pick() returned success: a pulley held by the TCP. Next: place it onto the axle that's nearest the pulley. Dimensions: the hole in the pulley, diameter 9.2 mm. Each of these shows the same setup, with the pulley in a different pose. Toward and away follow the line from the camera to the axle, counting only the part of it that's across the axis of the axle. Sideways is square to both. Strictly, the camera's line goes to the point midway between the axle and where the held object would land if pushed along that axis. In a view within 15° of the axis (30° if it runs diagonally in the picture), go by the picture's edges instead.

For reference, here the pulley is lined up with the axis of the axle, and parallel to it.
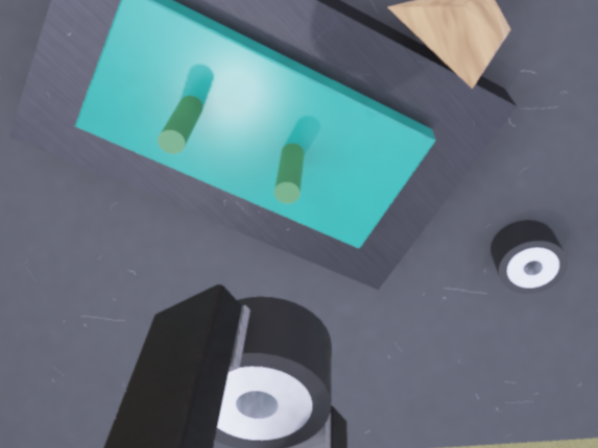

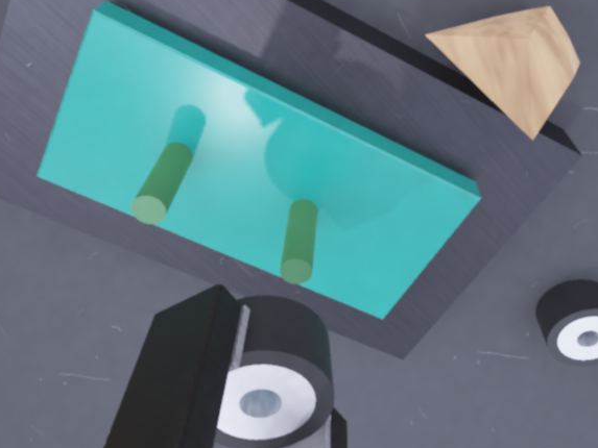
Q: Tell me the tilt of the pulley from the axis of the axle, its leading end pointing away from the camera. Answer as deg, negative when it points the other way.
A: 2.3
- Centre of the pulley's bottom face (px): (263, 343)
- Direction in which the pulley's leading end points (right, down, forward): [-0.08, -0.44, 0.89]

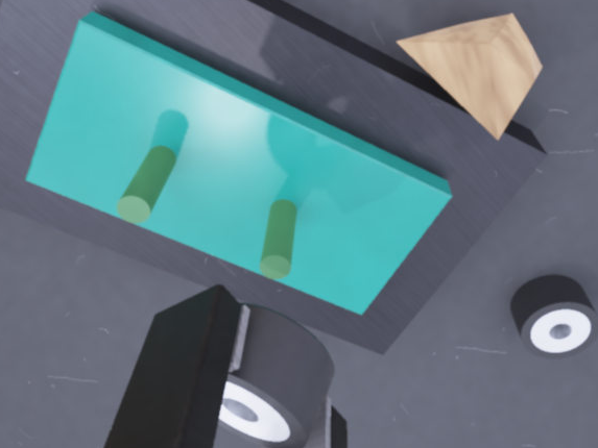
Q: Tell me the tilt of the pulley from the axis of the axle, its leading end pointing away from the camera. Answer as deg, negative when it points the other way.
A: -15.7
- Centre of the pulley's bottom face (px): (274, 344)
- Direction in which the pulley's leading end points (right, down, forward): [0.37, -0.59, 0.72]

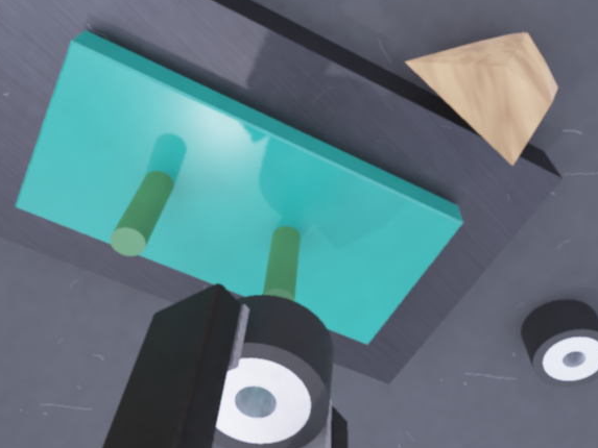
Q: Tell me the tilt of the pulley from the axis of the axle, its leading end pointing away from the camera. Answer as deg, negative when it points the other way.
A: 5.6
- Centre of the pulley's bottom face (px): (268, 347)
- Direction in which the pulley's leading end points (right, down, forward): [0.05, -0.35, 0.94]

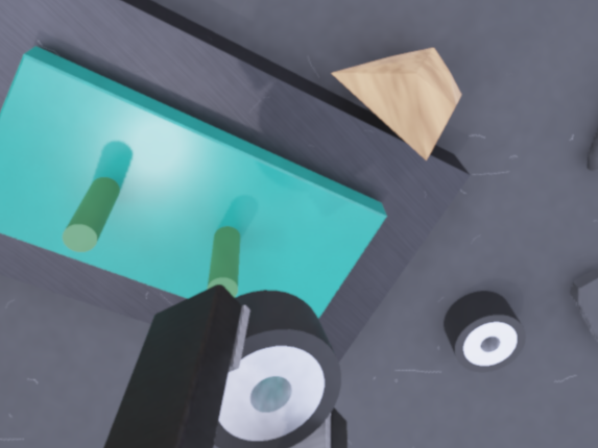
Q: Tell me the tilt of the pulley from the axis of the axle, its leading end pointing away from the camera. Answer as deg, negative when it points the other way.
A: 7.4
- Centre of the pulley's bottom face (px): (257, 346)
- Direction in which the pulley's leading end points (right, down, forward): [-0.30, -0.26, 0.92]

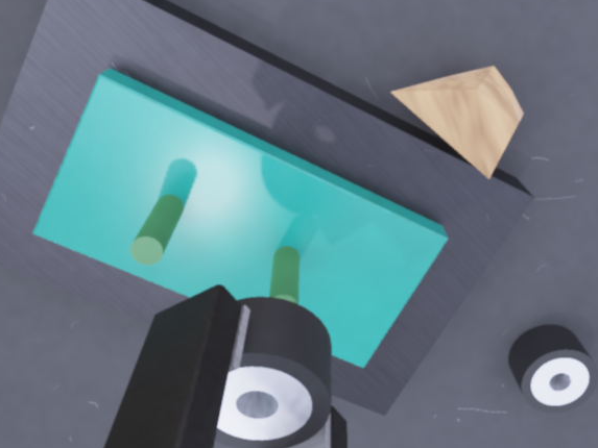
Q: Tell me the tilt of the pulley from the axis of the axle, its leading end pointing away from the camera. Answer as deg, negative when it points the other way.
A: -9.5
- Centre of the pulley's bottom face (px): (265, 343)
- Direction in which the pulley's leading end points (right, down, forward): [0.00, -0.46, 0.89]

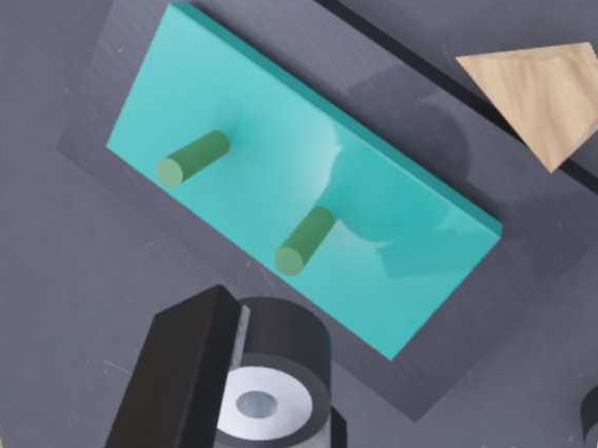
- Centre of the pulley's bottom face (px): (265, 343)
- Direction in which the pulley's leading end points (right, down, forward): [0.00, -0.46, 0.89]
